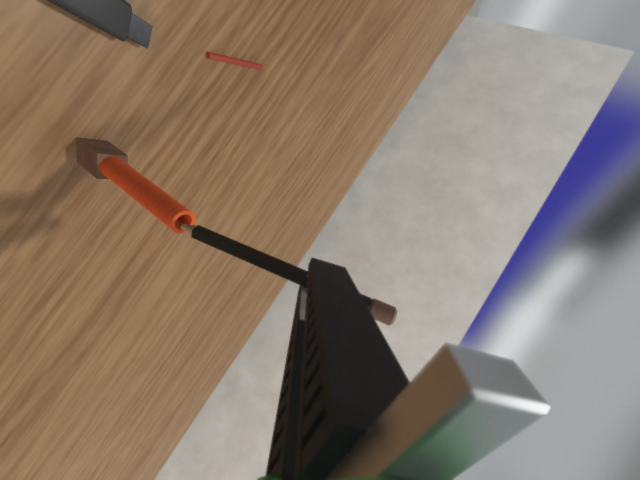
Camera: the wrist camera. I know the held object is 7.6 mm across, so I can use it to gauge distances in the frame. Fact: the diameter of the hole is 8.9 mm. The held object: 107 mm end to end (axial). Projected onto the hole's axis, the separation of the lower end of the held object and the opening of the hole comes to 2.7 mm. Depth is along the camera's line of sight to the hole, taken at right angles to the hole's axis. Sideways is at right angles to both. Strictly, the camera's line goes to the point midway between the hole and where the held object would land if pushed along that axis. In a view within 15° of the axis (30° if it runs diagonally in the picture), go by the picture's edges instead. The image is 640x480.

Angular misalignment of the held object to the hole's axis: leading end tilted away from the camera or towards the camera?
towards
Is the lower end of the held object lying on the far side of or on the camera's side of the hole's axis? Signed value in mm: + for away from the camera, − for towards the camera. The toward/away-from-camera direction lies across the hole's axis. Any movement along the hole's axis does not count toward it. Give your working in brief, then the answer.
Leading end at (178, 224), hole at (183, 222)
Gap along the axis ≈ 2.7 mm
Pushed straight in, it lands at (174, 221)
Its miss has a component of 6.8 px towards the camera
Scale that way ≈ 1.58 px/mm
Offset = 6.8 / 1.58 = 4.3 mm
Final answer: -4.3
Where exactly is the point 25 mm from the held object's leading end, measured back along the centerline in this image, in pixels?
(221, 242)
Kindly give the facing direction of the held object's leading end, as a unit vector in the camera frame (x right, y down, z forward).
[-0.91, -0.36, 0.21]
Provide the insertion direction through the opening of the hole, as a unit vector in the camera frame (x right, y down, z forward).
[-0.80, -0.51, 0.32]
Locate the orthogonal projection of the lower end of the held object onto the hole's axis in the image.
(187, 224)
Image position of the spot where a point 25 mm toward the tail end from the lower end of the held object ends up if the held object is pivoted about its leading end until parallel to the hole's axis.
(212, 251)
